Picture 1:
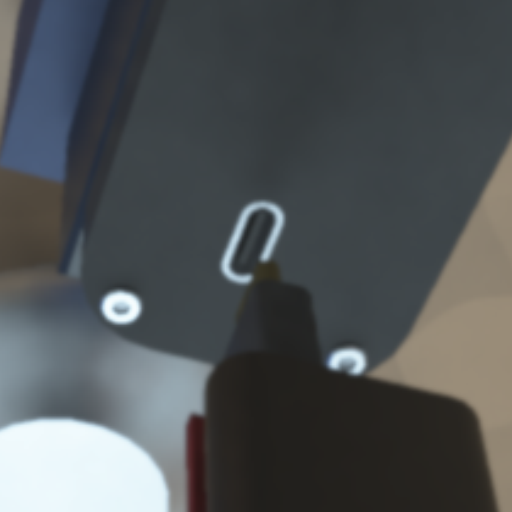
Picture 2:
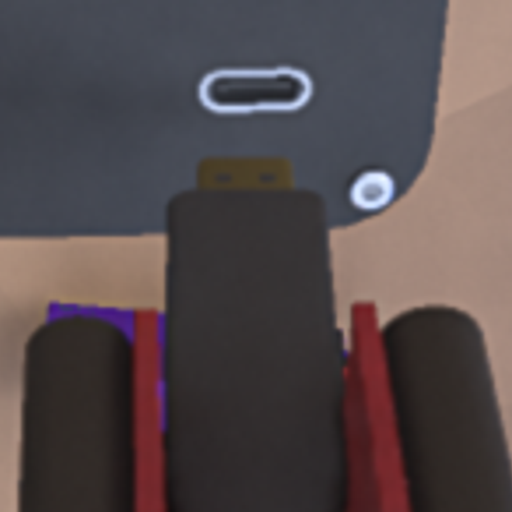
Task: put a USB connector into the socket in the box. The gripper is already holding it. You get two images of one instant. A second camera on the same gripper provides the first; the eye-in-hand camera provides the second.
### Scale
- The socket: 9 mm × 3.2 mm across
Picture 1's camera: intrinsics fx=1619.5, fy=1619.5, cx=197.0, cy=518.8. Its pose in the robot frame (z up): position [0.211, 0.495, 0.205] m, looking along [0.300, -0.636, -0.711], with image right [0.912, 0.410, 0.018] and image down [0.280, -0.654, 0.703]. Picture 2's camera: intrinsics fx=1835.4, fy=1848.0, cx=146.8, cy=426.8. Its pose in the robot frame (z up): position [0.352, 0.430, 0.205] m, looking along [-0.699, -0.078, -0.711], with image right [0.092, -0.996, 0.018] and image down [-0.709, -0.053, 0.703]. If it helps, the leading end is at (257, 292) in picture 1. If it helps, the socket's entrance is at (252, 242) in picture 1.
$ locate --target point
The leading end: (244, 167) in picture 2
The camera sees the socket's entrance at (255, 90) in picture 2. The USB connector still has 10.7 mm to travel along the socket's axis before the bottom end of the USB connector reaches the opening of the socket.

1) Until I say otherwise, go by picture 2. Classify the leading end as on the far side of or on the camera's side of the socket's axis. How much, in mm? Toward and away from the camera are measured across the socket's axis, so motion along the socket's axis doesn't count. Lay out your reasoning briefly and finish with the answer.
Picture 2: leading end at (244, 167), socket at (255, 90)
Picture 1: leading end at (257, 292), socket at (252, 242)
Let g be the gap along the axis, d the offset away from picture 2's camera, and s the offset to the right in picture 2
s ≈ -1.6 mm
In picture 2 it looks 6.4 mm out along the axis: 0.57 g + 0.82 d + 0.01 s = 6.4
In picture 1 it looks 4.9 mm out along the axis: 0.57 g - 0.24 d + 0.78 s = 4.9
Solving: g = 10.9 mm, d = 0.3 mm
Answer: far side, 0.3 mm
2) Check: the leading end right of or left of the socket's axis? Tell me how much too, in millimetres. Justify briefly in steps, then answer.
Leading end at (244, 167), socket at (255, 90)
Gap along the axis ≈ 10.7 mm
Pushed straight in, it lands at (238, 95)
Its miss has a component of 17.3 px left
Scale that way ≈ 11.06 px/mm
Offset = 17.3 / 11.06 = 1.6 mm
Answer: left, 1.6 mm
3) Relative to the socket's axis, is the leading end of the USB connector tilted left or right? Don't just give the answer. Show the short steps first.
Leading end at (244, 167)
30 mm back along its center line: (252, 404)
If it were straight, that would be at (267, 409)
The difference has a component of 14.3 px left
At about 13.39 px/mm, that's 14.3 / 13.39 = 1.1 mm
Its rear end leans asin(1.1 / 30) = 2° that way, so its leading end points right
Answer: right
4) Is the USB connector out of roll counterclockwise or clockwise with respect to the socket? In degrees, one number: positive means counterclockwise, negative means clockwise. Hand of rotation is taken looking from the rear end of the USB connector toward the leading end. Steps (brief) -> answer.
Across its leading end, its midline runs from (197, 167) to (292, 166)
Matched to the socket, that would run from (197, 167) to (292, 167)
So it's rolled about 0°
Answer: 0
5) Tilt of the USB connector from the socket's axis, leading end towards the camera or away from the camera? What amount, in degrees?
away, 1°
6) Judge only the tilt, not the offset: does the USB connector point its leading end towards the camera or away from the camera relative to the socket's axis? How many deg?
away, 1°
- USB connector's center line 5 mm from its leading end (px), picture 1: (261, 322)
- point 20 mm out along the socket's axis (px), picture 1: (261, 365)
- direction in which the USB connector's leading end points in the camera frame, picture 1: [-0.05, -0.68, 0.73]
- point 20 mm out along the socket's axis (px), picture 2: (269, 229)
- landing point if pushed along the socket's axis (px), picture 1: (252, 229)
